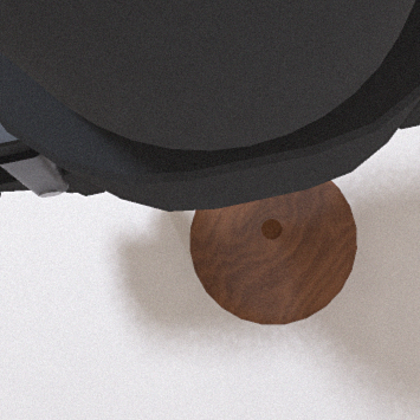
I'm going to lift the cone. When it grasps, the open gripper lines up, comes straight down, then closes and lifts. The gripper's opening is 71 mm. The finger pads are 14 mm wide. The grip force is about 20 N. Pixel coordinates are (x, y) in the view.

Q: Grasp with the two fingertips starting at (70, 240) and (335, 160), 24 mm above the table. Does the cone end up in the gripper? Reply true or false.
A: false
